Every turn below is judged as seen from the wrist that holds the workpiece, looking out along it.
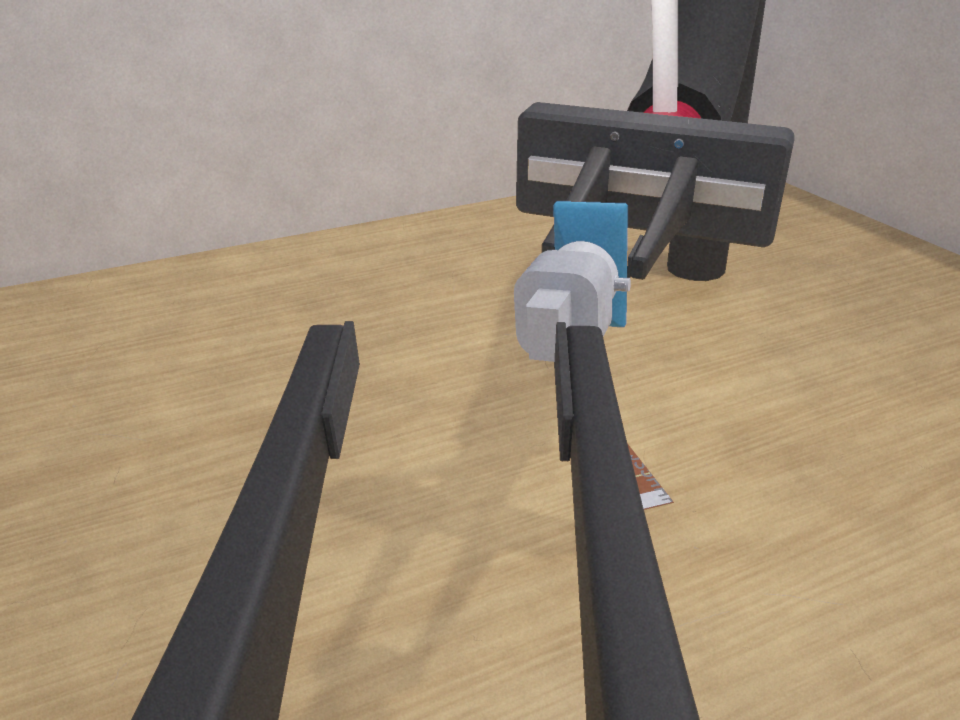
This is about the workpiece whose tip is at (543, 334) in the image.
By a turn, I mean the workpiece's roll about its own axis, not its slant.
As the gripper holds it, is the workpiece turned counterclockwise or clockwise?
Clockwise
